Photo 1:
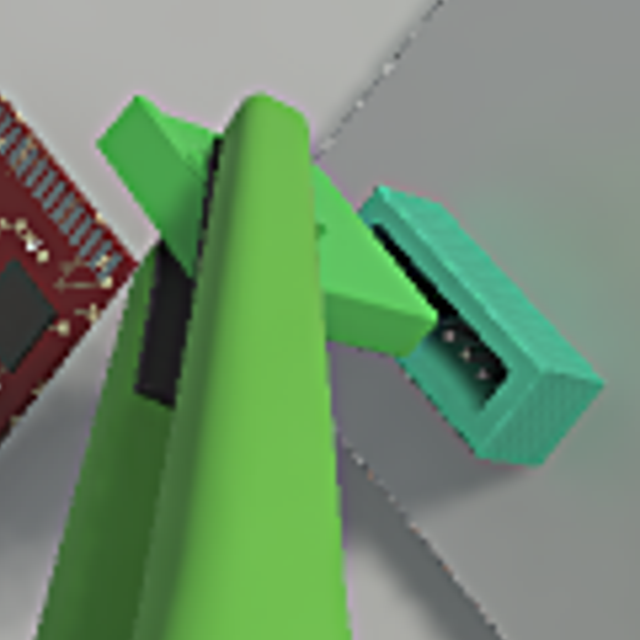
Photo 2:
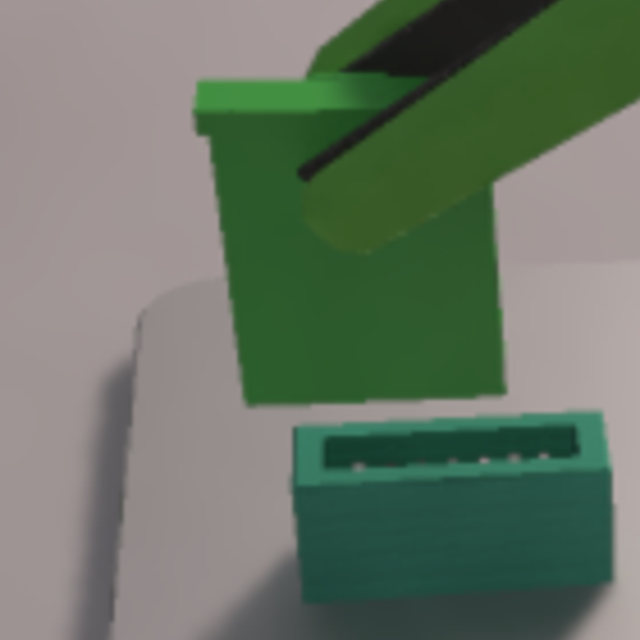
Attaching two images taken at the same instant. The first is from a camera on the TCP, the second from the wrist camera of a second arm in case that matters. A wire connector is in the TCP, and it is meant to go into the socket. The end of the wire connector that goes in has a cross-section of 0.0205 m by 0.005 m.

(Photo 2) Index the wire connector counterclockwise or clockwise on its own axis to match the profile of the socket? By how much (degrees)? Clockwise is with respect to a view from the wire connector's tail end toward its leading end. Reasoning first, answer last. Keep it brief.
Across its leading end, its midline runs from (245, 393) to (506, 383)
Matched to the socket, that would run from (245, 396) to (506, 380)
So it's rolled about 2° clockwise
Final answer: 2° counterclockwise
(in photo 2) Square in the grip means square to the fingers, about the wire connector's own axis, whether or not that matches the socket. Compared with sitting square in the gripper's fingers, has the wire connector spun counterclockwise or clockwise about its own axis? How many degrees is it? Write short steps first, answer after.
Across its leading end, its midline runs from (245, 393) to (506, 383)
Square in the fingers, that would run from (245, 393) to (506, 383)
So it's rolled about 0°
Final answer: 0°
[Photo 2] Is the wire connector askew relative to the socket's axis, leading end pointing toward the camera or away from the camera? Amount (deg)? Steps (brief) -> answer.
If it were straight, the wire connector would be seen about 59° from end-on
It's seen about 59° from end-on
Its tail end leans 59 - 59 = 0°
Final answer: 0°
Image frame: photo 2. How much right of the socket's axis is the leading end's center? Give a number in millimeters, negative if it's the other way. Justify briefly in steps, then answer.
Leading end at (377, 388), socket at (451, 446)
Gap along the axis ≈ 5.6 mm
Pushed straight in, it lands at (382, 445)
Its miss has a component of 69.2 px left
Scale that way ≈ 12.49 px/mm
Offset = 69.2 / 12.49 = 5.5 mm
Final answer: -5.5
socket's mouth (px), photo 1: (424, 315)
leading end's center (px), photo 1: (360, 259)
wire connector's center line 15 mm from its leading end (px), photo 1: (263, 231)
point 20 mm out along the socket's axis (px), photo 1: (300, 284)
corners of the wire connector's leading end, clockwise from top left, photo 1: (318, 164), (442, 319), (405, 361), (284, 204)
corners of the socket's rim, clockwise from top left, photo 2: (321, 437), (576, 423), (581, 456), (321, 471)
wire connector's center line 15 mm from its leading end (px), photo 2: (361, 226)
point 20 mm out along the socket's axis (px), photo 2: (437, 235)
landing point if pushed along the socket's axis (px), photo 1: (393, 269)
